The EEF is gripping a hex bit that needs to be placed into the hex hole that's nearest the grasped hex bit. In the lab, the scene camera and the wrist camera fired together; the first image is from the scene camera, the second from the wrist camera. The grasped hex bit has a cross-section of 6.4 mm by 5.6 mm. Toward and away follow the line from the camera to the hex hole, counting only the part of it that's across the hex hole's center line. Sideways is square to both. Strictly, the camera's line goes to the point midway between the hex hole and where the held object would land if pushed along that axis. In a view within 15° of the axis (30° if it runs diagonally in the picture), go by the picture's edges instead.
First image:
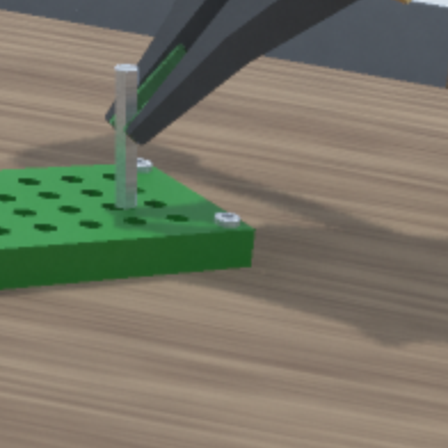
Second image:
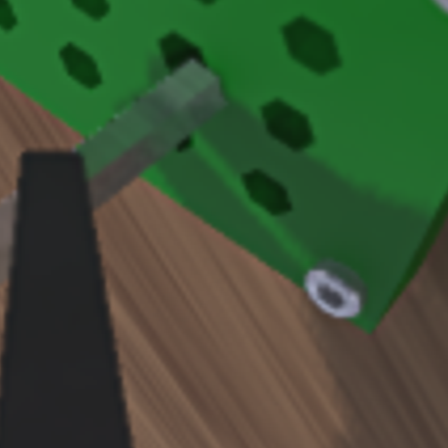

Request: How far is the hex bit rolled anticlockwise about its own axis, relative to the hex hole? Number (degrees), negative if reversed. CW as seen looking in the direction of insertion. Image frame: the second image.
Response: 0

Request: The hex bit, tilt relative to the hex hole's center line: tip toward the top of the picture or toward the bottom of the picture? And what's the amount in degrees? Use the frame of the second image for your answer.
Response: Down, 5°
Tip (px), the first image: (125, 206)
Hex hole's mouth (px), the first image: (113, 206)
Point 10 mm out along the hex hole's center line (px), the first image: (116, 170)
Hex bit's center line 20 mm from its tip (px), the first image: (126, 132)
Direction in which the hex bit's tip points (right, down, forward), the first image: [-0.07, 0.90, 0.43]
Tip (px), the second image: (203, 84)
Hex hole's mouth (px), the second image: (183, 58)
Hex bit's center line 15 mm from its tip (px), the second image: (97, 168)
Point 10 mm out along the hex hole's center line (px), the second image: (119, 117)
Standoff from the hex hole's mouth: 0.4 mm
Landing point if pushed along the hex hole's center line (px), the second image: (205, 82)
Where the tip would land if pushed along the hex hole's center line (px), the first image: (125, 207)
